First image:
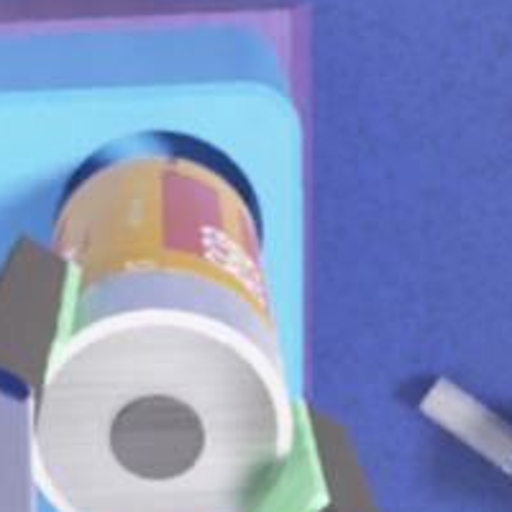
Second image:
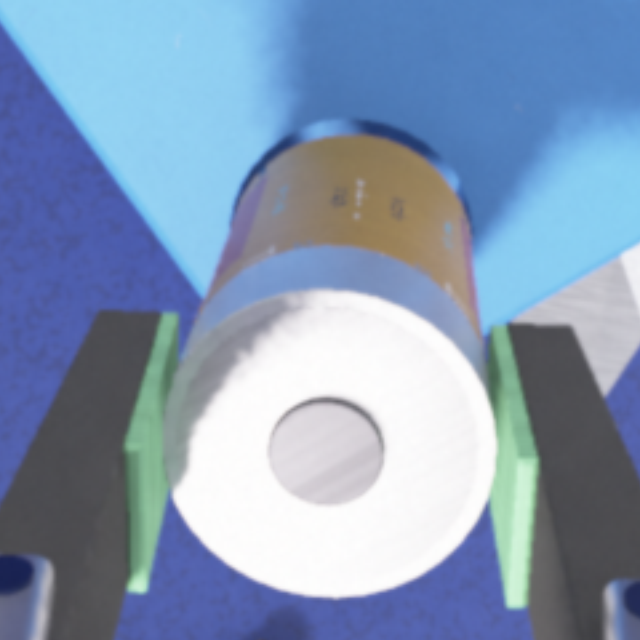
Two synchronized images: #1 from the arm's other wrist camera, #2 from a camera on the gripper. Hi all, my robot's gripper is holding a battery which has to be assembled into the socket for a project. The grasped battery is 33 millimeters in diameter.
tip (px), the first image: (154, 254)
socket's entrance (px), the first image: (158, 232)
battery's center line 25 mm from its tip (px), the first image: (155, 317)
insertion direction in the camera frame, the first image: [0.01, -0.41, 0.91]
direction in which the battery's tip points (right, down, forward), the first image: [0.00, -0.44, 0.90]
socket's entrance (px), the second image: (350, 236)
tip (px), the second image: (350, 249)
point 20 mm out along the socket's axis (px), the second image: (349, 287)
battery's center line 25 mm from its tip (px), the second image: (342, 315)
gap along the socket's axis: 8.4 mm
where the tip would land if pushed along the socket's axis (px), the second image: (350, 229)
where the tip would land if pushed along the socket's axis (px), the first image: (155, 238)
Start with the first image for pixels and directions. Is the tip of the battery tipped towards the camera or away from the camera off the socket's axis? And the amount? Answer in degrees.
2° towards
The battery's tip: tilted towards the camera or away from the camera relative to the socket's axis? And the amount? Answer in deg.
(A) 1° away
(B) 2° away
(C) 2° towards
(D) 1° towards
C
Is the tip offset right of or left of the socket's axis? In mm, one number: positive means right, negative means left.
-0.5
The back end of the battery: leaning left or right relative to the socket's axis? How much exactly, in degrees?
1° right
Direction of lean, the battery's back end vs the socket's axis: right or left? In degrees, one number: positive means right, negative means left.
1
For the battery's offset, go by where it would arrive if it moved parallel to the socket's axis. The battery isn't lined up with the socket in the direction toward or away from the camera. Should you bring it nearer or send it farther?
Nearer
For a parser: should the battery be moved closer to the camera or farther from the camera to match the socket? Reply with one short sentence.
It should be moved closer to the camera.
